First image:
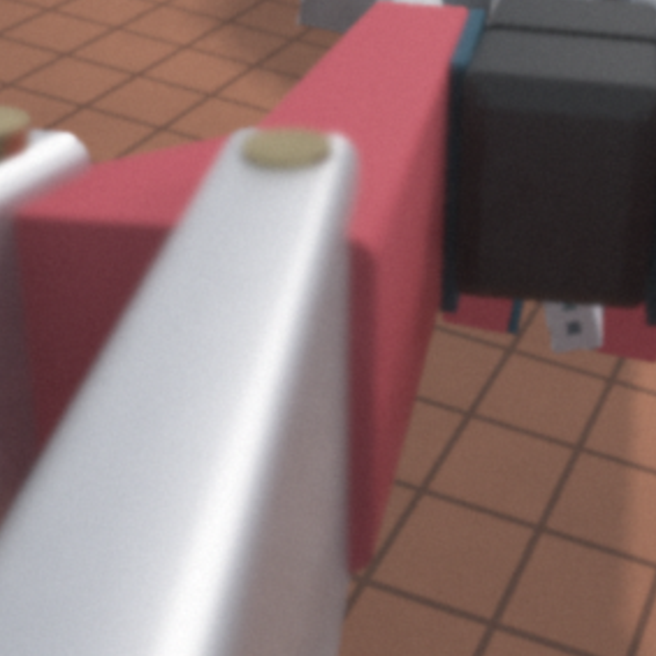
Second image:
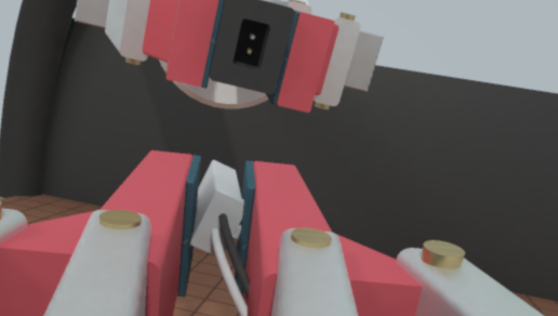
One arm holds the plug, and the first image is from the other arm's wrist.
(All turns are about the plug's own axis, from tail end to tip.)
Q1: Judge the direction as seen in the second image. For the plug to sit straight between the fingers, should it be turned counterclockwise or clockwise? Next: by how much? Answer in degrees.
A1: 21° counterclockwise
